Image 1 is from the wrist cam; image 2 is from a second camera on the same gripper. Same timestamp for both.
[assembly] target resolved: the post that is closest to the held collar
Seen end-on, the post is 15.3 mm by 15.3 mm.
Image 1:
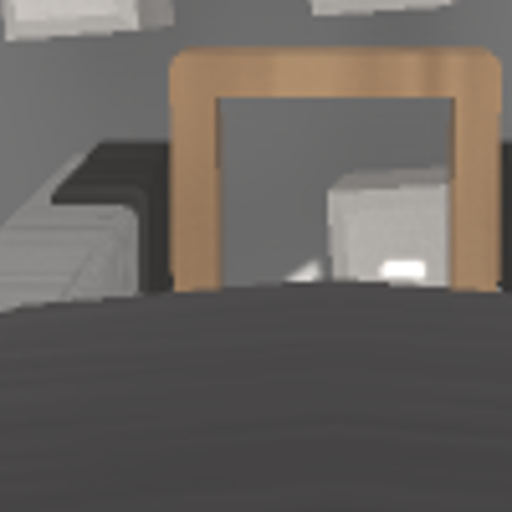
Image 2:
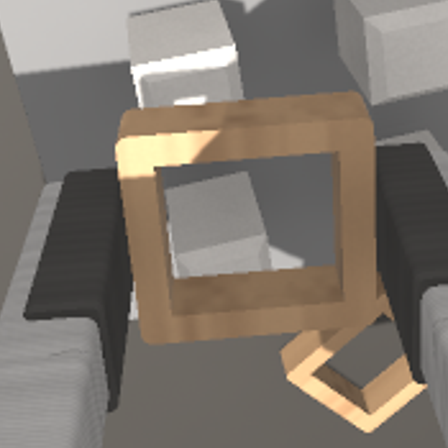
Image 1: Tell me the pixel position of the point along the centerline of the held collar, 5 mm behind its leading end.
(335, 210)
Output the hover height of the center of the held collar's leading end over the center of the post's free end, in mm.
13
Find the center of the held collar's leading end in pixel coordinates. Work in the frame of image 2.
(249, 202)
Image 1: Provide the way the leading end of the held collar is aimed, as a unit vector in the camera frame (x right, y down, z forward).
[0.00, -0.14, 0.99]
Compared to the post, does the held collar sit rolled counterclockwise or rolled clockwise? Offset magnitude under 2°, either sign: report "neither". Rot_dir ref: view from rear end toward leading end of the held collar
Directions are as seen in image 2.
Clockwise
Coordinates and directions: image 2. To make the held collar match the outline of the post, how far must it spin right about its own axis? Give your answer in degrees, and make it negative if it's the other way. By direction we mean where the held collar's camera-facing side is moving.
-5
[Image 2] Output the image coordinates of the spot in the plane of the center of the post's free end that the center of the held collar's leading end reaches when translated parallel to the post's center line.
(234, 150)
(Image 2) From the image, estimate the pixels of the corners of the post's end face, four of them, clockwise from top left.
(148, 82), (225, 66), (237, 132), (162, 148)
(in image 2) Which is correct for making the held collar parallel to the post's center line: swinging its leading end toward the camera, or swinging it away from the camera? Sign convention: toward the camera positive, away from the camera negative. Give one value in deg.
4
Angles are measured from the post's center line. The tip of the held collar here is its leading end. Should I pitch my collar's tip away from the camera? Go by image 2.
No.
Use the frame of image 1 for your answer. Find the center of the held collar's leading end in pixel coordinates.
(335, 200)
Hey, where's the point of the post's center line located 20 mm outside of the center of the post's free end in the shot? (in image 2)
(212, 190)
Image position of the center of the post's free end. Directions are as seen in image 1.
(399, 260)
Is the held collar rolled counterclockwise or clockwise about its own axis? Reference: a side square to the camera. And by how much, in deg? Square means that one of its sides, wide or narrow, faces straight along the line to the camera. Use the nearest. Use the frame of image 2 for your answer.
1° clockwise
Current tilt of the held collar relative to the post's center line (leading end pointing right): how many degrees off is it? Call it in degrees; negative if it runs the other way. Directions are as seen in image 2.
7
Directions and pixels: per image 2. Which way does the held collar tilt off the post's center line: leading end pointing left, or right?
Right
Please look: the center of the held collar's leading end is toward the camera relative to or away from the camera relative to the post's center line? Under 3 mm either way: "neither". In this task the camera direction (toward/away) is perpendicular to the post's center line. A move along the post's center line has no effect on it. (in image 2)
Away
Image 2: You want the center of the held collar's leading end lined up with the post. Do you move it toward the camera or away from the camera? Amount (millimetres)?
9 mm toward
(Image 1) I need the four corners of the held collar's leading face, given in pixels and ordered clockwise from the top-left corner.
(177, 45), (493, 45), (489, 351), (181, 351)
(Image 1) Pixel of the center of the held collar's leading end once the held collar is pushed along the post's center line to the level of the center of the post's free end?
(349, 184)
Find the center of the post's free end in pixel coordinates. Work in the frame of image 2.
(193, 108)
